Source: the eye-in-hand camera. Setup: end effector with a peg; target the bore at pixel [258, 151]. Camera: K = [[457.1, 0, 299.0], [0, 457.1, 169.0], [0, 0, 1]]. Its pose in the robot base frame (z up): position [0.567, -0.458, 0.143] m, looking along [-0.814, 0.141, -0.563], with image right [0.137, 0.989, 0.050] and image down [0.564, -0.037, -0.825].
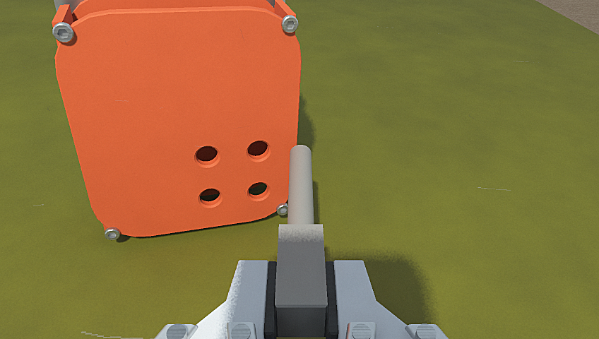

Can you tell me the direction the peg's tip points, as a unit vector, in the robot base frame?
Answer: [-0.99, 0.14, 0.02]
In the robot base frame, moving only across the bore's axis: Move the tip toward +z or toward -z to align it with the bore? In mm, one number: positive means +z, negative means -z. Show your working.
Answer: Move to the right ≈ -15.3 mm, along [-0.13, 0.92, 0.38]
Move away from the viewer ≈ -2.9 mm, along [-0.05, 0.38, -0.93]
z: -15.3 × 0.38 + -2.9 × -0.93 = -3.1 mm
Answer: -3.1
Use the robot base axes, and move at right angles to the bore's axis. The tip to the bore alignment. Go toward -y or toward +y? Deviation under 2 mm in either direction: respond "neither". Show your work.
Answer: Move to the right ≈ -15.3 mm, along [-0.13, 0.92, 0.38]
Move away from the viewer ≈ -2.9 mm, along [-0.05, 0.38, -0.93]
y: -15.3 × 0.92 + -2.9 × 0.38 = -15.2 mm
Answer: -y
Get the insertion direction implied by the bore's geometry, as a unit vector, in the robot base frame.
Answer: [-0.99, -0.14, 0.00]
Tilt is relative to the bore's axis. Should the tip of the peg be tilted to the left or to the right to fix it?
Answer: The tip should be tilted to the left.
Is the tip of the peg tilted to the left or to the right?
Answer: The tip is tilted to the right.
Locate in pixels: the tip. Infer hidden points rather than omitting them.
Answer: (300,152)
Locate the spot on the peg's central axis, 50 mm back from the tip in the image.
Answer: (300,239)
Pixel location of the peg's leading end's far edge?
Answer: (303,159)
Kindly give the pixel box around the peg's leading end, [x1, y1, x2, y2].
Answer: [292, 145, 308, 159]
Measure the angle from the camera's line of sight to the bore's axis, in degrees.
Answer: 34 deg
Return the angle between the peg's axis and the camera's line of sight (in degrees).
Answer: 33 deg
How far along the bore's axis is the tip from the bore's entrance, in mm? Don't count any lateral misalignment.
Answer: 9.0 mm
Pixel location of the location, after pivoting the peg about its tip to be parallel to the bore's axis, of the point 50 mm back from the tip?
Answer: (344,234)
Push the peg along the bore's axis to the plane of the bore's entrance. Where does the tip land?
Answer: (294,141)
